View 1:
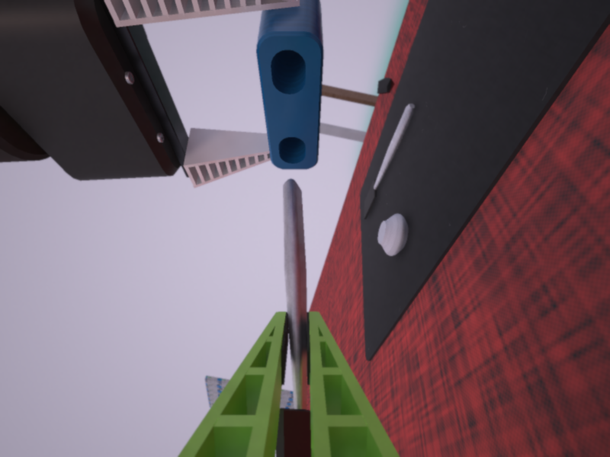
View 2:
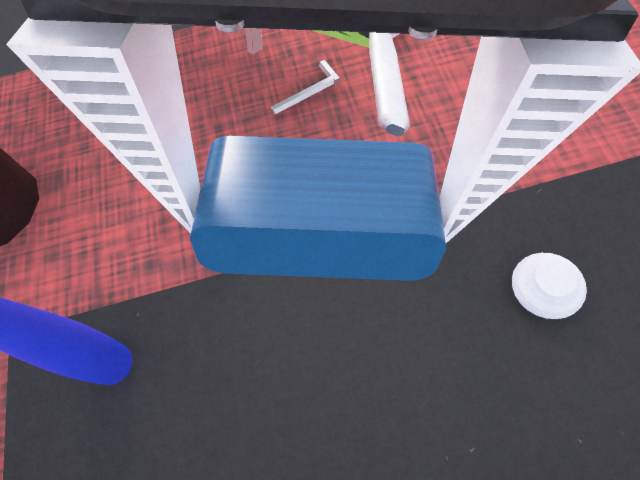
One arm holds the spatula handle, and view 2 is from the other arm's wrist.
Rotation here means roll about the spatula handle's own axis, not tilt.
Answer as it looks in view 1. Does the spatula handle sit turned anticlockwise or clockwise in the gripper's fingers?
anticlockwise

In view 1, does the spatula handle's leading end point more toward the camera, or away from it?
away

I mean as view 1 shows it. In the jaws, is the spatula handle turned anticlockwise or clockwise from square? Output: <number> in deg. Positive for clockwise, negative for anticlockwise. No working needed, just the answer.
-24
